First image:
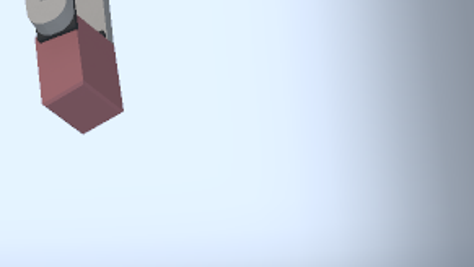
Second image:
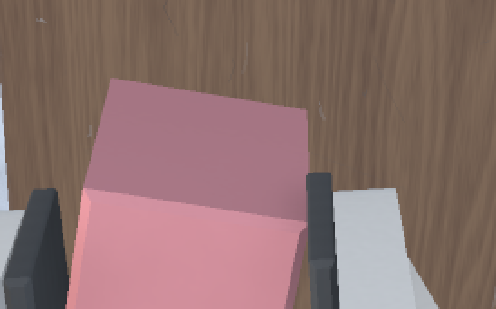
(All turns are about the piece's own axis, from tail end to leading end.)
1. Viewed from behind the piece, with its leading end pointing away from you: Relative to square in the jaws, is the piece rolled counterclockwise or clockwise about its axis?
Clockwise

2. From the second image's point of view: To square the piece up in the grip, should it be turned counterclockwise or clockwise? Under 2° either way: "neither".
Counterclockwise

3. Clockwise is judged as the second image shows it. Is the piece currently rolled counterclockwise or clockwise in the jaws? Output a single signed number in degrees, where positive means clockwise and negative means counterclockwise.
+14

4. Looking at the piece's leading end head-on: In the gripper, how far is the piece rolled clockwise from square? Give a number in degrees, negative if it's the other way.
-14
